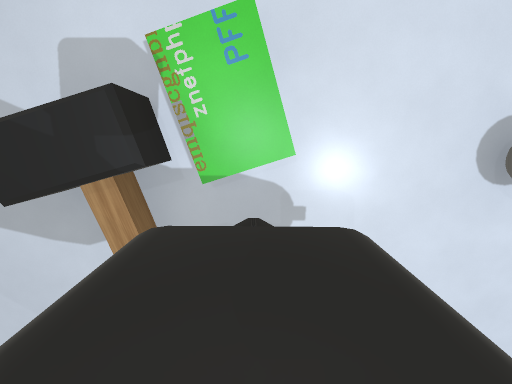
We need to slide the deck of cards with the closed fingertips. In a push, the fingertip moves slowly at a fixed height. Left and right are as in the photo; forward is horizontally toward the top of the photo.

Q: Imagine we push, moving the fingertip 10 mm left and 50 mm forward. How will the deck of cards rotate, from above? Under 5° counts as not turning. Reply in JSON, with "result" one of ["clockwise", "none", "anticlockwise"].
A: {"result": "none"}
